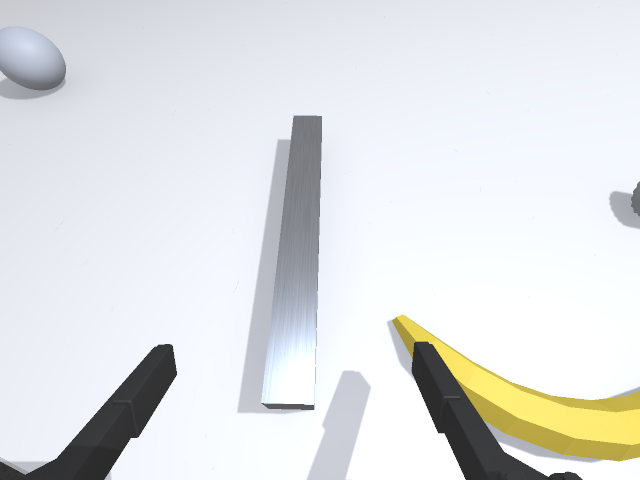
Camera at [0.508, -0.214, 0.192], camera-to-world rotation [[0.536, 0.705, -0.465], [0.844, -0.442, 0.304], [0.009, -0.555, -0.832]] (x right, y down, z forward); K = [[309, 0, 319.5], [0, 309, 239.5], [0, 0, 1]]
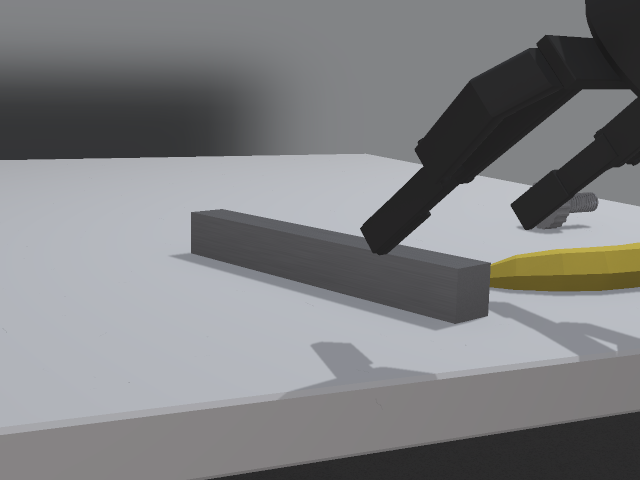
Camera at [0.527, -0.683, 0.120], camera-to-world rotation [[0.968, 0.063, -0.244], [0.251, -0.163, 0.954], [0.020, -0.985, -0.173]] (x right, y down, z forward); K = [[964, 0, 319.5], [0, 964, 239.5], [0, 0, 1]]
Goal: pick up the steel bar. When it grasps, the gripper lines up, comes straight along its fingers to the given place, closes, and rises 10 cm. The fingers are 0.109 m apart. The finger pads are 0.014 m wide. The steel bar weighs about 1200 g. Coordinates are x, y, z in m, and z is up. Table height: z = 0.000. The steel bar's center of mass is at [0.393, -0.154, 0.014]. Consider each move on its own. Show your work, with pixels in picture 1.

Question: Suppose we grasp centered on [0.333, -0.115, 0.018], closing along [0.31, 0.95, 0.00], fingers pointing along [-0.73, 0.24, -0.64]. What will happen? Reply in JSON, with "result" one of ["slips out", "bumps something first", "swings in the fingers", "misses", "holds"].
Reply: Open fingertips: [239, 167] and [367, 146]
Their height above the table: 0.018 m
Way in: clear.
The fingers overlap it by 0.023 m from their tips.
Width at the pads: 0.034 m
Once gripped, the pads press on it about 20° from head-on.
Weight: about 1200 g
Center of mass: [301, 228]
That's more twist than the pads can resist.
Answer: {"result": "swings in the fingers"}

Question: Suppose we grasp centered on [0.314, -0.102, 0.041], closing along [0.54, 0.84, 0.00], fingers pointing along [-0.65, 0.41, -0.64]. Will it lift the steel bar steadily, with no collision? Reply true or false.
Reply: Open fingertips: [238, 113] and [373, 114]
Their height above the table: 0.041 m
Way in: clear.
Between the pads: nothing. They close 0.011 m to the side of it.
Answer: false
